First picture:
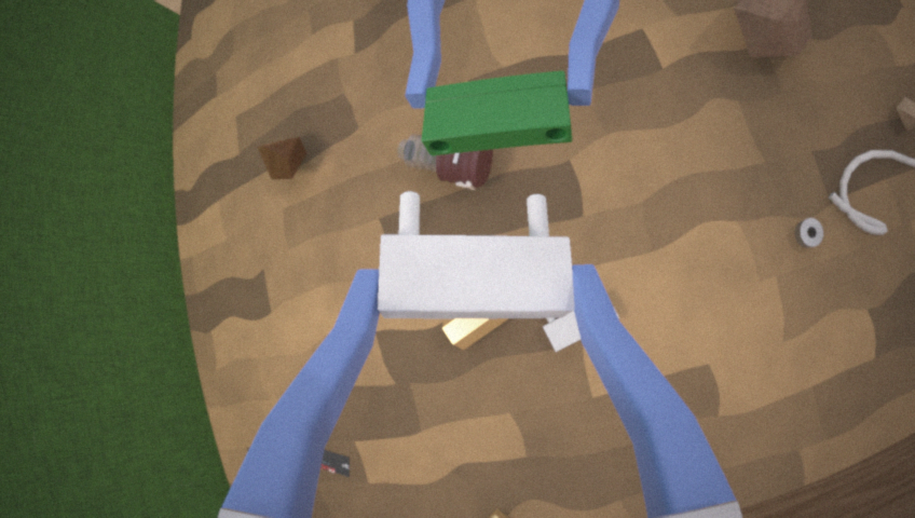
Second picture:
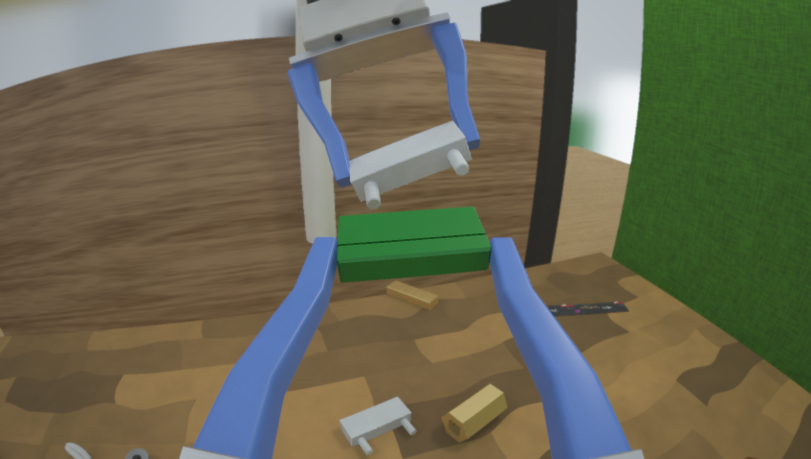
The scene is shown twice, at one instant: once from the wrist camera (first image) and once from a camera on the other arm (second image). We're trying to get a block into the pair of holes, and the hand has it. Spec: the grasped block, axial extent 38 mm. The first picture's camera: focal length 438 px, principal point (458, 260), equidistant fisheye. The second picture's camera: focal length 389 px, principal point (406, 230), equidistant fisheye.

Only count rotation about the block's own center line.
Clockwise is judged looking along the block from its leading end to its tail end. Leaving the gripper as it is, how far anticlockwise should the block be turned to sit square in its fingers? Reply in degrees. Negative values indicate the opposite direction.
-6
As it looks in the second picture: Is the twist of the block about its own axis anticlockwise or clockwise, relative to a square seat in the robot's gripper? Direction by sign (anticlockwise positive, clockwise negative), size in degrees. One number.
+6
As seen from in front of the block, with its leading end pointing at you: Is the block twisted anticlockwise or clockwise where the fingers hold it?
Anticlockwise
